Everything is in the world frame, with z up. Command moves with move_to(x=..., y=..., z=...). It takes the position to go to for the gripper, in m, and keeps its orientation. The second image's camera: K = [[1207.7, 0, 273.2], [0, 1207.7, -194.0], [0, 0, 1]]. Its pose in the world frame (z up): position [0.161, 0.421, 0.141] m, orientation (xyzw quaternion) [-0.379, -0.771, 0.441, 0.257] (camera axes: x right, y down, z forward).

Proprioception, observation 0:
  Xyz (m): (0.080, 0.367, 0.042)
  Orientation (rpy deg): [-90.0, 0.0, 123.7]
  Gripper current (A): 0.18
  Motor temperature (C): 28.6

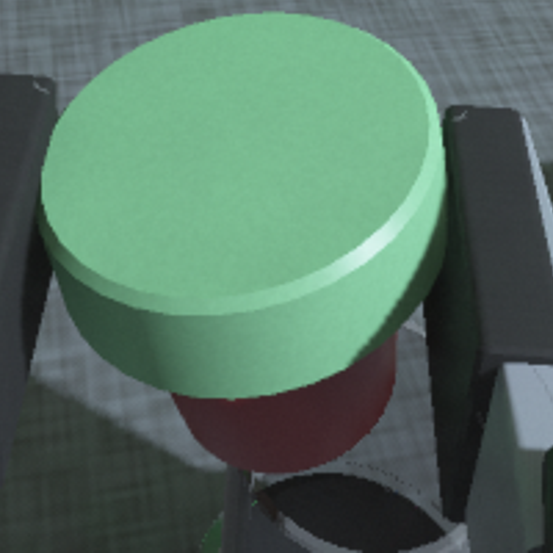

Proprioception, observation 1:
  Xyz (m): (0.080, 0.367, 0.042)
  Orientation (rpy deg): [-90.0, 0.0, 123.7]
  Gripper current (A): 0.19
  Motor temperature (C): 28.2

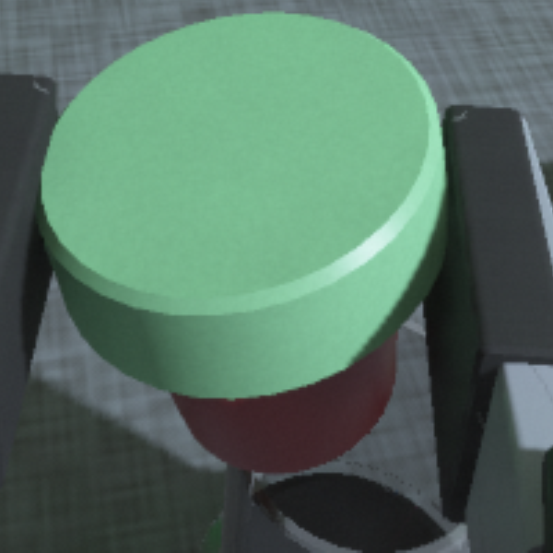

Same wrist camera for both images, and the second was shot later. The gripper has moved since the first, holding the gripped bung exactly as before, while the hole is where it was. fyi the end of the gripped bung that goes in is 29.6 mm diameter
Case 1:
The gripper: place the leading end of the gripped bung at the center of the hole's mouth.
move_to(x=0.073, y=0.375, z=0.031)
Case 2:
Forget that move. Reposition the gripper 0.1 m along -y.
move_to(x=0.080, y=0.267, z=0.042)
